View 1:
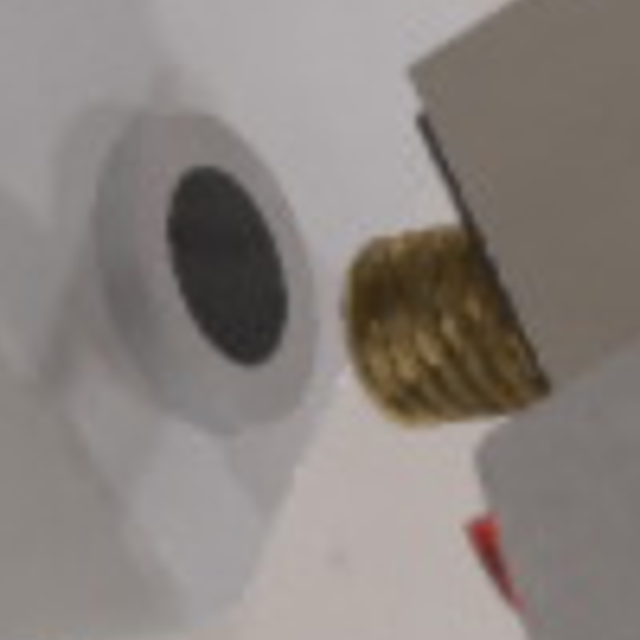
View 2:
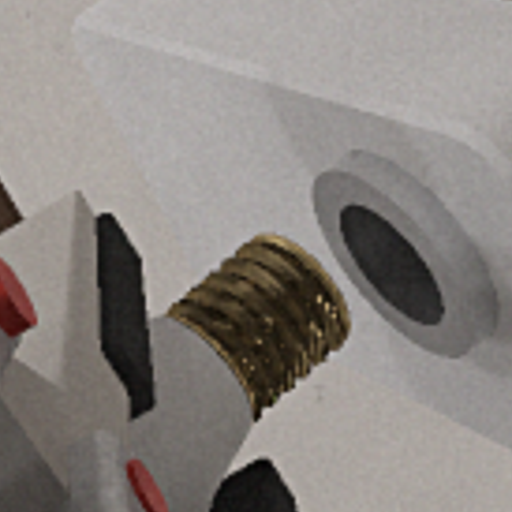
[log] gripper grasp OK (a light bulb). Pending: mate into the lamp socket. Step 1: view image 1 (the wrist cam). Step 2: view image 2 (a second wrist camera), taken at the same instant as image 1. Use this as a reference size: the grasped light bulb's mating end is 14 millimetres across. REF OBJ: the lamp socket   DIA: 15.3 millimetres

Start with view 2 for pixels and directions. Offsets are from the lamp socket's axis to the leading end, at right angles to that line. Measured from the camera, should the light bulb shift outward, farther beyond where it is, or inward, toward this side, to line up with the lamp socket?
Outward

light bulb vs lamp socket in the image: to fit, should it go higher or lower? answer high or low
low

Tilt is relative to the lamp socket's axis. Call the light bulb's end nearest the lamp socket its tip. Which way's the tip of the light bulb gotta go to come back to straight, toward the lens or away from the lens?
Toward

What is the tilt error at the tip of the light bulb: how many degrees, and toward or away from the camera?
6° away from the camera

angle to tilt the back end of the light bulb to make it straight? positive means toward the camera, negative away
-6°

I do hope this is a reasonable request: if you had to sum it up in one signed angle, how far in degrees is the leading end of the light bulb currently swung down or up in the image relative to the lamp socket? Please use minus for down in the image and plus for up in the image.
+2°

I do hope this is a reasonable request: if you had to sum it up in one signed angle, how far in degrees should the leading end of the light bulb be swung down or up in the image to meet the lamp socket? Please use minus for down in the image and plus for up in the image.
-2°
